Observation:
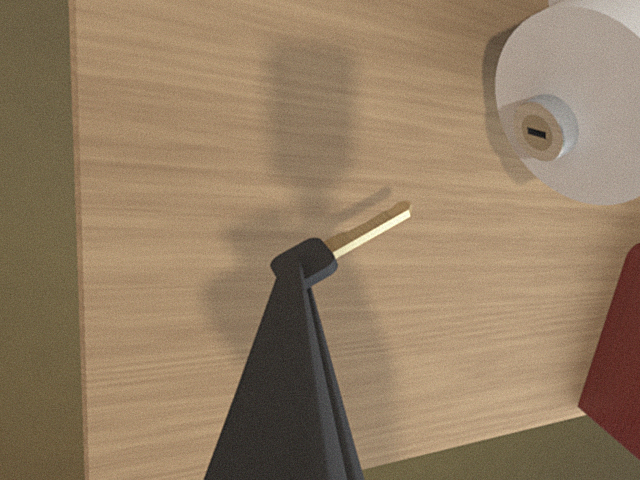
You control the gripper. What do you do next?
It's lined up and straight, so push it straight in.
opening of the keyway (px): [536, 132]
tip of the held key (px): [409, 204]
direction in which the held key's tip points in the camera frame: [0.86, -0.48, 0.14]
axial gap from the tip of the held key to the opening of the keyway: 56.5 mm
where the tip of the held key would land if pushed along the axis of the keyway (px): [536, 133]
